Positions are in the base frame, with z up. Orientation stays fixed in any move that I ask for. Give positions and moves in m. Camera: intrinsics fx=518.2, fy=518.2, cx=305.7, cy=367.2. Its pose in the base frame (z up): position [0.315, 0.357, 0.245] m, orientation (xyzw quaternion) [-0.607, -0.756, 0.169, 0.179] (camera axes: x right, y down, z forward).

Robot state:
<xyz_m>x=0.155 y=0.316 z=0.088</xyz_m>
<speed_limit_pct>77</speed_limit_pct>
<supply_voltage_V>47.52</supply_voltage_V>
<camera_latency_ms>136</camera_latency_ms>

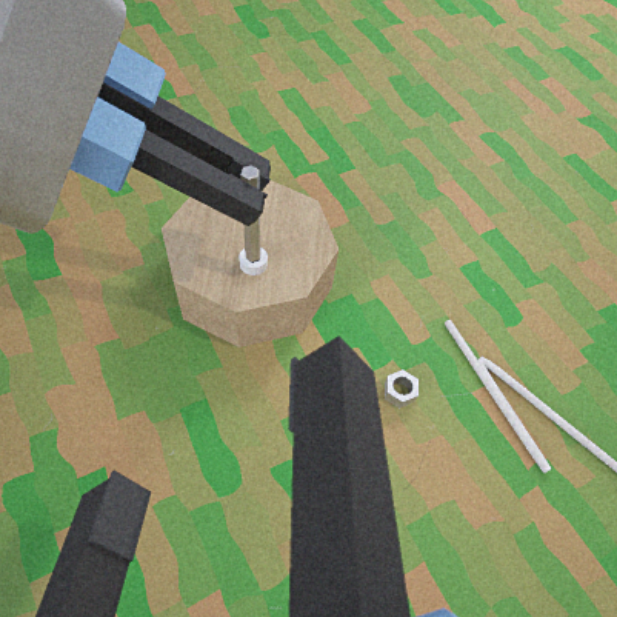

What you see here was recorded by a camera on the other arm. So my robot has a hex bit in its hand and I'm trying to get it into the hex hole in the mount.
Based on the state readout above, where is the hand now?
x=0.155 y=0.316 z=0.088
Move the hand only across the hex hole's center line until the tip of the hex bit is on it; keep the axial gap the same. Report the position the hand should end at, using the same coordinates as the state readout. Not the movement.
x=0.148 y=0.314 z=0.088
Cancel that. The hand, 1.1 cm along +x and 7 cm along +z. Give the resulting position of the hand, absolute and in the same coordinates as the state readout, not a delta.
x=0.166 y=0.316 z=0.158
